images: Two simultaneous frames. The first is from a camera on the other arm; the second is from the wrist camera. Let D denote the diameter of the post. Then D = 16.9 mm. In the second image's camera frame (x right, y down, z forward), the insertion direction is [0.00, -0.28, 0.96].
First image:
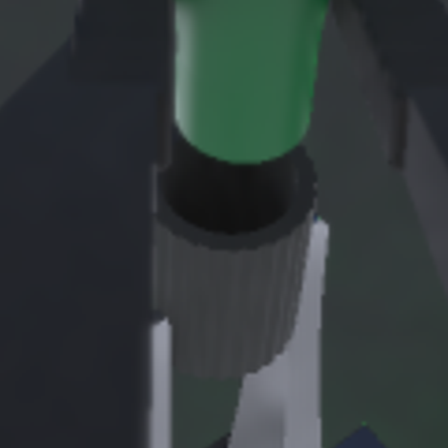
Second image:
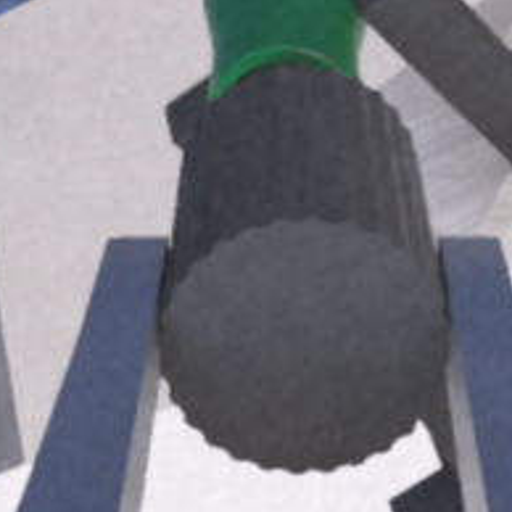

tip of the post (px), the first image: (242, 112)
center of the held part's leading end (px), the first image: (228, 177)
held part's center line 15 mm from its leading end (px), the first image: (222, 247)
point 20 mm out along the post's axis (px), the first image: (235, 211)
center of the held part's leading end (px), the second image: (299, 174)
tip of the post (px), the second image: (284, 120)
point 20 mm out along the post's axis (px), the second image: (281, 216)
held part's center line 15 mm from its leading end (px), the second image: (301, 253)
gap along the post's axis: 11.7 mm
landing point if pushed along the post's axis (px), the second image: (299, 120)
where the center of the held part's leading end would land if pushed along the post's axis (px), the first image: (232, 118)

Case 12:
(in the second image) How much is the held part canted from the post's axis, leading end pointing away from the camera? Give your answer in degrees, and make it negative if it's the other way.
0

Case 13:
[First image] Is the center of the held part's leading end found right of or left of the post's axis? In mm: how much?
1.2 mm left
